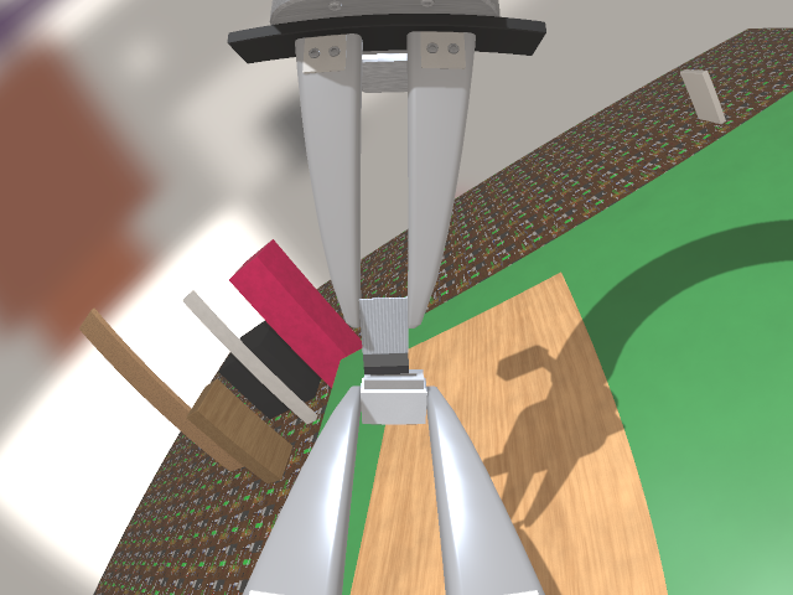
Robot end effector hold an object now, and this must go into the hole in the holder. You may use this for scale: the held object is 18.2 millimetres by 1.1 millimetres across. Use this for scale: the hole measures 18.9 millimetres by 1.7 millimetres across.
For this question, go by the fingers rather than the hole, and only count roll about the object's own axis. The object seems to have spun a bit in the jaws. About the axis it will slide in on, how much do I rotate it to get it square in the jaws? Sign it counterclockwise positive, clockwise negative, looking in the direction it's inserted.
-4.4°
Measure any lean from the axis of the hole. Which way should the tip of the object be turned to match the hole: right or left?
Left
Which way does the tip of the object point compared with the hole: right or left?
Right
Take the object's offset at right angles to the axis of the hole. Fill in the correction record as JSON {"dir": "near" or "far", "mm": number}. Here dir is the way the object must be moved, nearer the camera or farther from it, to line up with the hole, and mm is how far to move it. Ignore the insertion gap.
{"dir": "far", "mm": 2.3}
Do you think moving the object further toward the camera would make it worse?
Yes
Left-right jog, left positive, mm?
-3.0 mm
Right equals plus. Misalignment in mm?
-3.0 mm
